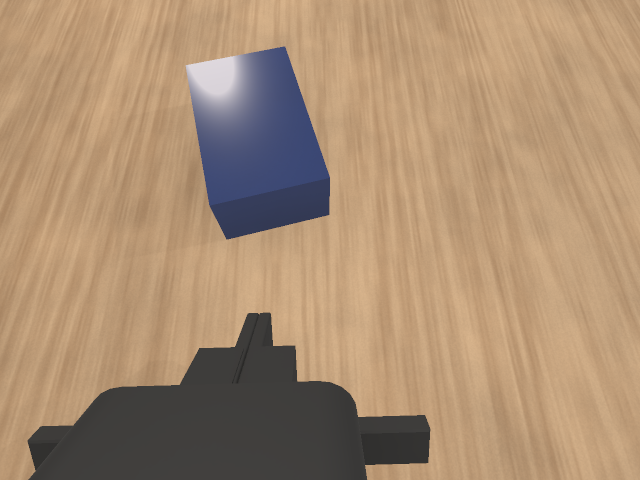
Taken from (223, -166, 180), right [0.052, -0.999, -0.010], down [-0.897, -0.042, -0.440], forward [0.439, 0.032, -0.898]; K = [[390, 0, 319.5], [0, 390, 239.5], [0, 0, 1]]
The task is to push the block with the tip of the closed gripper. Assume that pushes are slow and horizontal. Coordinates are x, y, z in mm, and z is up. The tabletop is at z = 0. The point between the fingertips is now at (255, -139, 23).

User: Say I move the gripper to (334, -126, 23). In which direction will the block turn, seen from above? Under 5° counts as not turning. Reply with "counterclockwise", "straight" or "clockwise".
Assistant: straight

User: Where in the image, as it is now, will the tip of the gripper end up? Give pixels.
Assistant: (252, 174)
